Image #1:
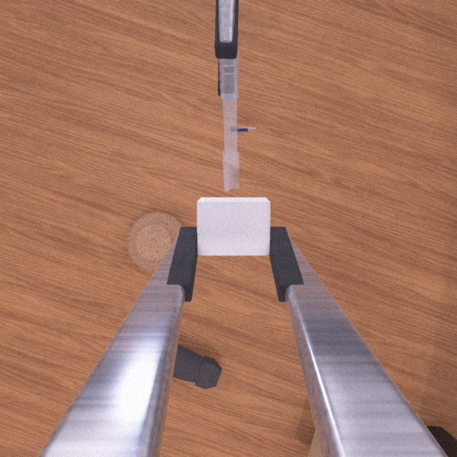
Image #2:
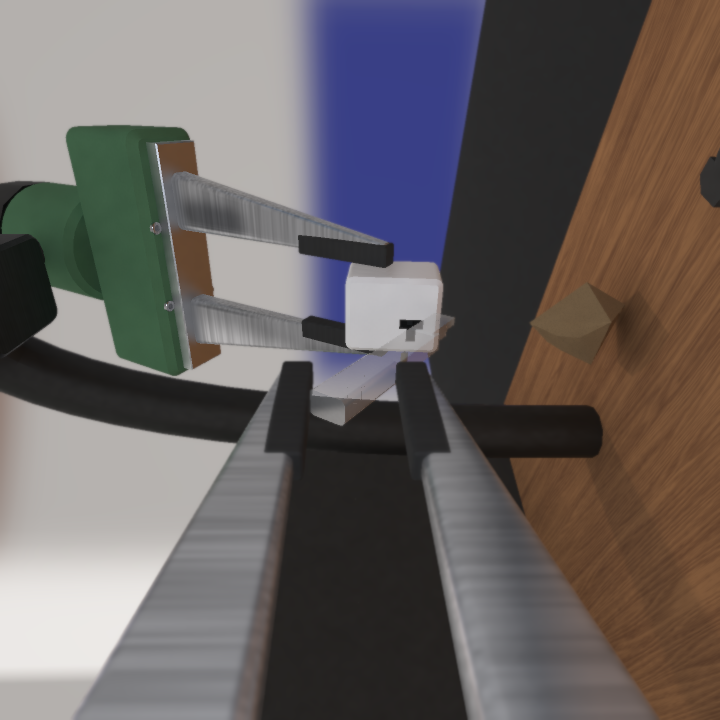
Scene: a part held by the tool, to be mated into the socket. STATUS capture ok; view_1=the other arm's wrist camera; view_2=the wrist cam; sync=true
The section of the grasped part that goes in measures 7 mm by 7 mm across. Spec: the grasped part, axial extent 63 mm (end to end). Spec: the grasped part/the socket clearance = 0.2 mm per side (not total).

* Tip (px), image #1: (231, 187)
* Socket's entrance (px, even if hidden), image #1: (243, 198)
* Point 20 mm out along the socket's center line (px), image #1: (243, 150)
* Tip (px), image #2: (444, 324)
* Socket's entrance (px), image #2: (410, 330)
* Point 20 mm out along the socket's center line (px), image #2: (413, 357)
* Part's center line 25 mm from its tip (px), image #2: (407, 350)
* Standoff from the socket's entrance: 5.3 mm
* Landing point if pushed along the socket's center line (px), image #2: (442, 318)
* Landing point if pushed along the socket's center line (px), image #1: (231, 199)

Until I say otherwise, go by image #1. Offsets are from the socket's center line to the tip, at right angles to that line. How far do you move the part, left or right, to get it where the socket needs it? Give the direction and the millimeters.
5.2 mm right

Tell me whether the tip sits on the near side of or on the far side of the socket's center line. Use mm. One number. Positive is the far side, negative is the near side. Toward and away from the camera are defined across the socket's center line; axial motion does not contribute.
10.0

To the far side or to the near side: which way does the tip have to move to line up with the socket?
Near side

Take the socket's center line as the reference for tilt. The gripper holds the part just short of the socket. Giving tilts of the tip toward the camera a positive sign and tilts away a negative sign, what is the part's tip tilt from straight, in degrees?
-30°

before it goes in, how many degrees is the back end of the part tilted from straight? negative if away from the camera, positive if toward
+30°
